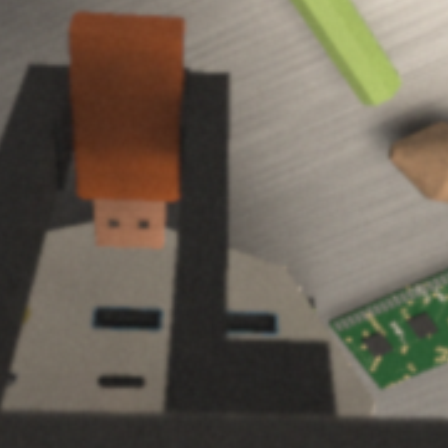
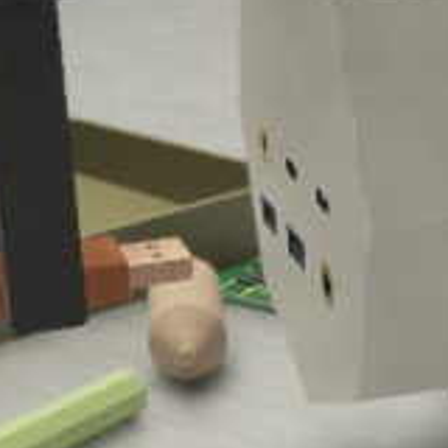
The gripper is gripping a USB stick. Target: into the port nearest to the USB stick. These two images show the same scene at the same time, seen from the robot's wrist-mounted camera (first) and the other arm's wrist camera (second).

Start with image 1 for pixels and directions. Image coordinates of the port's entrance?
(127, 318)
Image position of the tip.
(130, 240)
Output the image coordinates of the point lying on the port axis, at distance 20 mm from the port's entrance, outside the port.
(130, 241)
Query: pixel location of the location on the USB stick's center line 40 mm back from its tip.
(127, 47)
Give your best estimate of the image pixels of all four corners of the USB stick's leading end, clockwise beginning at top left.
(98, 230), (164, 232), (163, 249), (95, 247)
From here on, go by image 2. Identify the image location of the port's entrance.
(296, 247)
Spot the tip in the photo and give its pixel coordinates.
(186, 258)
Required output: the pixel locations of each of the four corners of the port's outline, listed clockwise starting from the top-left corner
(287, 224), (303, 243), (305, 270), (289, 250)
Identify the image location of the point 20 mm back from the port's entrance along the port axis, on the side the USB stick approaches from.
(191, 261)
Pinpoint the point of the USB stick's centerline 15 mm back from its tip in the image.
(105, 269)
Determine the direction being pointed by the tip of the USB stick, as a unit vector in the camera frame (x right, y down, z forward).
[0.96, -0.13, 0.24]
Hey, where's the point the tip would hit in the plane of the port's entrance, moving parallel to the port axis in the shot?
(295, 243)
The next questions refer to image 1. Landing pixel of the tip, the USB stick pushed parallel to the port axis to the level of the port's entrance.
(127, 321)
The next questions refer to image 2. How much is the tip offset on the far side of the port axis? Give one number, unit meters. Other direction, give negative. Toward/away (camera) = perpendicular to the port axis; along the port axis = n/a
0.000
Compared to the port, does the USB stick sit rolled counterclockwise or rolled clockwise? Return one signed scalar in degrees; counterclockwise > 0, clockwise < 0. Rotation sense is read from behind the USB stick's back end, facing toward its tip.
-1
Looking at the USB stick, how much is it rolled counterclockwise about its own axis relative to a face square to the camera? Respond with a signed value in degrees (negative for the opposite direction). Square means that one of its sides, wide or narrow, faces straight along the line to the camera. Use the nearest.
-19
